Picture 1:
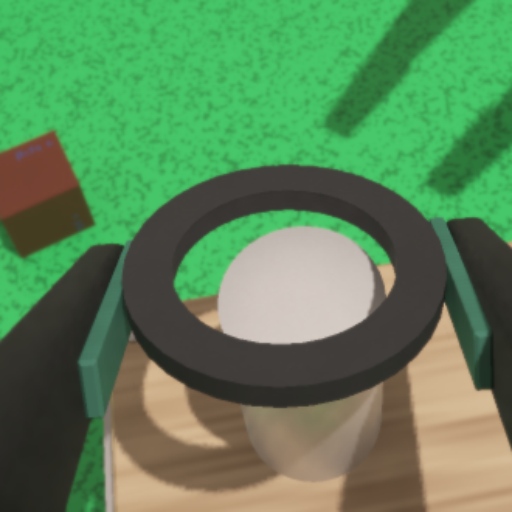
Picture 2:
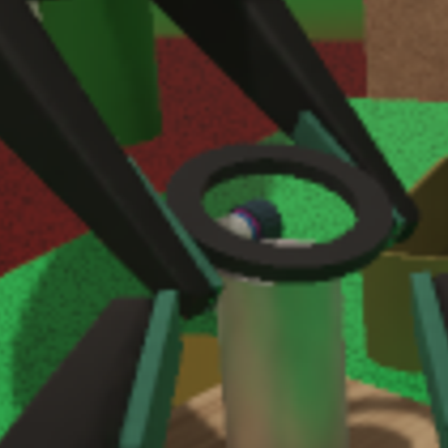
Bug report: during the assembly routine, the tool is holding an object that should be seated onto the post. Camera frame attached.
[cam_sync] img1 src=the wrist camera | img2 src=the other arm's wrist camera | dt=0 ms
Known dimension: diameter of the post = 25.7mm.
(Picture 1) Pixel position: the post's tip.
(301, 298)
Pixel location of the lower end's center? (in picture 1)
(285, 280)
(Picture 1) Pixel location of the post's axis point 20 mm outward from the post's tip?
(294, 227)
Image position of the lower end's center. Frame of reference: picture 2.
(278, 216)
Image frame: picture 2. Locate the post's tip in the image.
(276, 260)
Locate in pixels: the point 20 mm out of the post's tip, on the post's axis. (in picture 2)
(271, 164)
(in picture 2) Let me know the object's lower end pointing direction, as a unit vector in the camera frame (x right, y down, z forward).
[-0.12, 0.89, 0.44]
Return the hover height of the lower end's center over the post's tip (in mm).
8.5
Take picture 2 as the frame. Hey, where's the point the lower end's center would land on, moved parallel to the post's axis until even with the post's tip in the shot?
(280, 256)
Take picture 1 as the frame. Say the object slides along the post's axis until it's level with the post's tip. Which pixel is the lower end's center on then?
(288, 307)
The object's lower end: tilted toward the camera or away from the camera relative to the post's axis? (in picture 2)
Away
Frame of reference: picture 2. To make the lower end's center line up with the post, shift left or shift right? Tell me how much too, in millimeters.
0.8 mm left
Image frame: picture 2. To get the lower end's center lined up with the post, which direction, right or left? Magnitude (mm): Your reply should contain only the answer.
0.8 mm left
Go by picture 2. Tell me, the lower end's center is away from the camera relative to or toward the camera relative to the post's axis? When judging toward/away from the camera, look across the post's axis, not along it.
Away
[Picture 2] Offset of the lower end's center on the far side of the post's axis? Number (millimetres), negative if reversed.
2.4
